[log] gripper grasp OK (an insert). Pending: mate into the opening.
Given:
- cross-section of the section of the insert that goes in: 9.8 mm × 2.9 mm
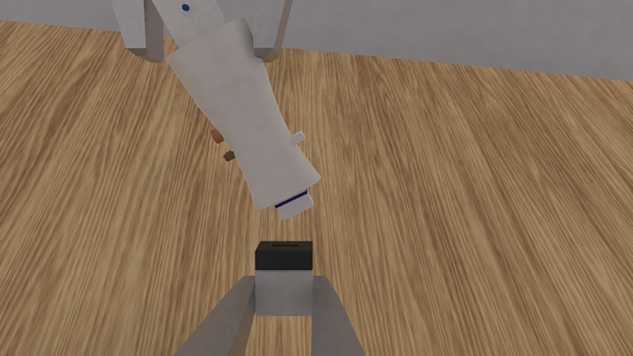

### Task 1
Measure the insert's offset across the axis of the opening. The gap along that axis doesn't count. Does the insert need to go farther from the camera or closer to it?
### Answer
Farther from the camera, by 37 mm.

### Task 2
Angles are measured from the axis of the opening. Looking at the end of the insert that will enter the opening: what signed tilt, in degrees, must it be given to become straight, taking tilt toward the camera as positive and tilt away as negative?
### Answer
10°

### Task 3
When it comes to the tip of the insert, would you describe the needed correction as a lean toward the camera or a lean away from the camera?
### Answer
Toward

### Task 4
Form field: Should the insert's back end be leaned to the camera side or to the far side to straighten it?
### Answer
The back end should be leaned 10° to the far side.

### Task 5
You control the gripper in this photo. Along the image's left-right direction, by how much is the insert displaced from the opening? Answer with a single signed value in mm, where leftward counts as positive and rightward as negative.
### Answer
-4 mm

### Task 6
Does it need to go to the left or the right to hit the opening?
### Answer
left

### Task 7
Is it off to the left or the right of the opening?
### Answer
right

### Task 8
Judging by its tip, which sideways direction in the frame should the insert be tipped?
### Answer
Left

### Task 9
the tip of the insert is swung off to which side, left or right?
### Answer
right
